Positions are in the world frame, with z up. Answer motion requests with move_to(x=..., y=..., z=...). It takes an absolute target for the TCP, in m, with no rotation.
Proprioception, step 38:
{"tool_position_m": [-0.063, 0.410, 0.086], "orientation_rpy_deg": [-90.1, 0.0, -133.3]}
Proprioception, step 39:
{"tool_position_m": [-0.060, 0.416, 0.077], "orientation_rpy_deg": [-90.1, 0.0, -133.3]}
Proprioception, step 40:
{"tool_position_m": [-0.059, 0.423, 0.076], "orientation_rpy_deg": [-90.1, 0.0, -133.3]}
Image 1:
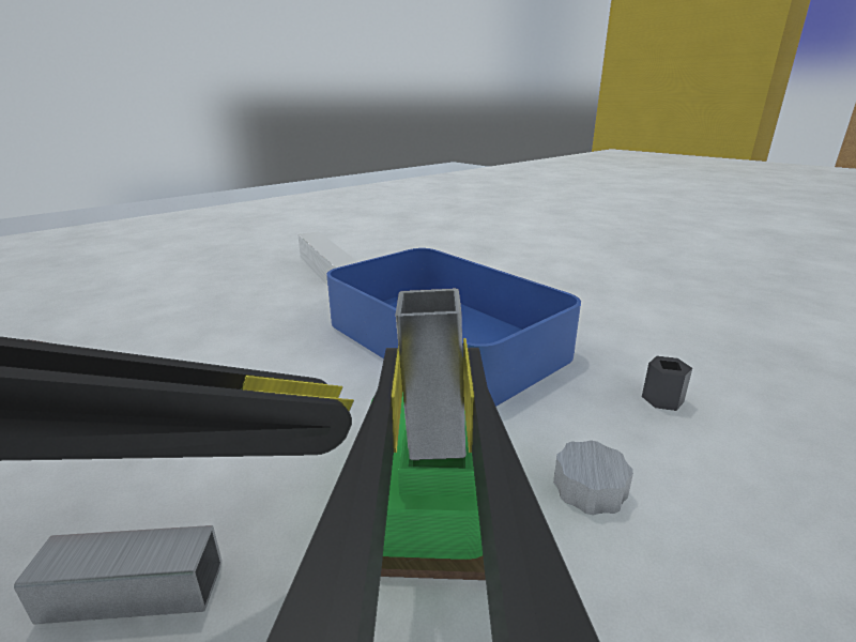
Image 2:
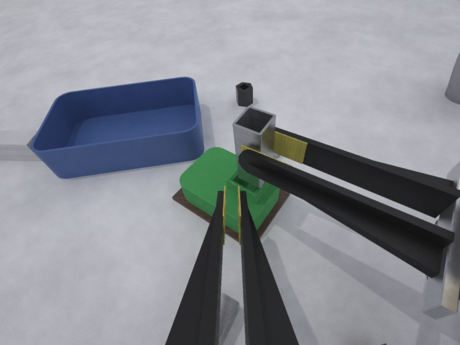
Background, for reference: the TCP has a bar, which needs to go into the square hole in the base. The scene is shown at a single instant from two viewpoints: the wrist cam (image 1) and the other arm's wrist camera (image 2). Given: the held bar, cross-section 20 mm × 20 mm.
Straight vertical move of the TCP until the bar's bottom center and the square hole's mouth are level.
move_to(x=-0.059, y=0.423, z=0.070)
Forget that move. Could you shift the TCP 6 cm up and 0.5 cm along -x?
move_to(x=-0.064, y=0.423, z=0.136)
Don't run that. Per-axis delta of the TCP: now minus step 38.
[0.004, 0.013, -0.010]
